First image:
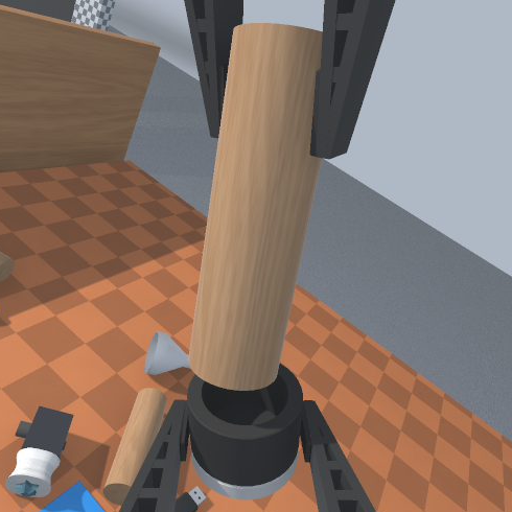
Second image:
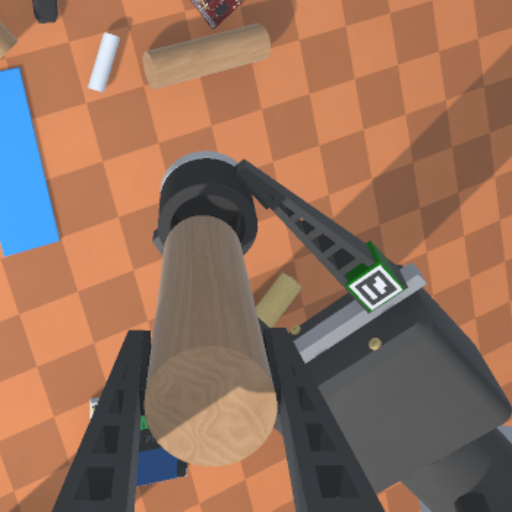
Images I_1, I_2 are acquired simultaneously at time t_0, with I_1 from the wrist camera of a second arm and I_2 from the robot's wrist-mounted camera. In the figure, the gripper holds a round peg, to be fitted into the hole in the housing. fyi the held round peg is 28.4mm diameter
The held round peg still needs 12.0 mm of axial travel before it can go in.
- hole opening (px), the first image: x=244, y=390
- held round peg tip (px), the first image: x=233, y=364
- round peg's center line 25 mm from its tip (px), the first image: x=245, y=291
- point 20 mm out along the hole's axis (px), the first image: x=245, y=342
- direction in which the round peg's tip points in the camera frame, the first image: [-0.15, 0.94, 0.29]
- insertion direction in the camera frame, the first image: [0.01, 0.88, 0.47]
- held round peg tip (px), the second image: x=202, y=252
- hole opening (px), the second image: x=207, y=227
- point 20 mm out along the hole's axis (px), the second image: x=209, y=258
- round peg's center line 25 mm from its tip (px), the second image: x=203, y=279
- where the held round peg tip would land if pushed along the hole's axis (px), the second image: x=201, y=234
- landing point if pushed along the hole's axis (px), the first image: x=233, y=392
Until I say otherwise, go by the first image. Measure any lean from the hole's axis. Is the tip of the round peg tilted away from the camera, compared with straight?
No
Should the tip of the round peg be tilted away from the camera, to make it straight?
Yes
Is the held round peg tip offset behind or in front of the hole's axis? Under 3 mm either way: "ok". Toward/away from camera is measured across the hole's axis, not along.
ok
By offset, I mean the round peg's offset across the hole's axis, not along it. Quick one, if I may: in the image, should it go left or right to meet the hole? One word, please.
right
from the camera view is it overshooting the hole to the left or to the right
to the left
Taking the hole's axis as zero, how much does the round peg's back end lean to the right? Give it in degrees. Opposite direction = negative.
9
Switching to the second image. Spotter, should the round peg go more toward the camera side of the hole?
Yes
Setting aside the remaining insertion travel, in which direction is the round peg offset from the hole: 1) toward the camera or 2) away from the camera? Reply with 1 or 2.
2
